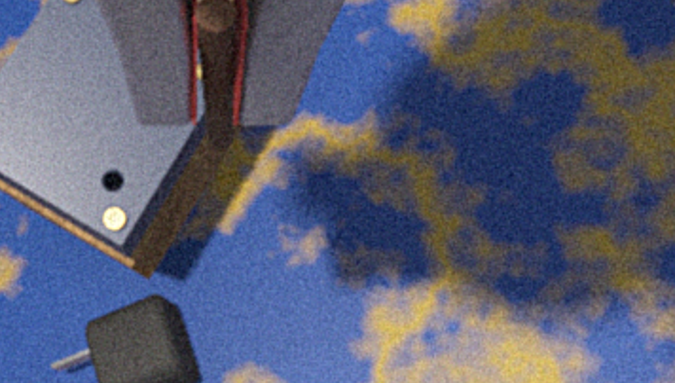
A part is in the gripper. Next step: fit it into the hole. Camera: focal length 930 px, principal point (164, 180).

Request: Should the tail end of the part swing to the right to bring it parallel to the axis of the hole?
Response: Yes
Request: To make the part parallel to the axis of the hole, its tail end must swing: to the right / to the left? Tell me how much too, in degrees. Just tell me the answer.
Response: Right, 3°
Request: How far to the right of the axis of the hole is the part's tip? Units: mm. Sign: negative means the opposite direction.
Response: 27.5
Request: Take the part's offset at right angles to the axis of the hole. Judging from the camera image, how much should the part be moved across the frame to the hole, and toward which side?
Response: 27.5 mm toward the left
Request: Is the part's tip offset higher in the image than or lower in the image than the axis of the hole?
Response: Lower
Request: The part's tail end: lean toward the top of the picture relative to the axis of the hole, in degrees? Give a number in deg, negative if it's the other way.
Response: 2
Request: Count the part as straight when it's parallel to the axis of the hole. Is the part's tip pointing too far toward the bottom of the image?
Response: Yes
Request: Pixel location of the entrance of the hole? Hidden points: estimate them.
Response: (112, 180)
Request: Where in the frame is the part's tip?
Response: (219, 136)
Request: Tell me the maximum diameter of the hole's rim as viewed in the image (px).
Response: 20 px
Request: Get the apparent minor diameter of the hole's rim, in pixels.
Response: 20 px
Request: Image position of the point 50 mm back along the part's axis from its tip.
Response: (217, 65)
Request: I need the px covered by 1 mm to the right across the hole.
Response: 3.5
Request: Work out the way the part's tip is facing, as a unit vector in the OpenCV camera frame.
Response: [0.07, 0.19, 0.98]
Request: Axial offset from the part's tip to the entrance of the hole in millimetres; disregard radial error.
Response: Unclear from nearly end-on: about 46 to 74 mm. A look from the side would settle it.
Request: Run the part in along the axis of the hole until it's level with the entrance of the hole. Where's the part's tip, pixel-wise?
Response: (208, 185)
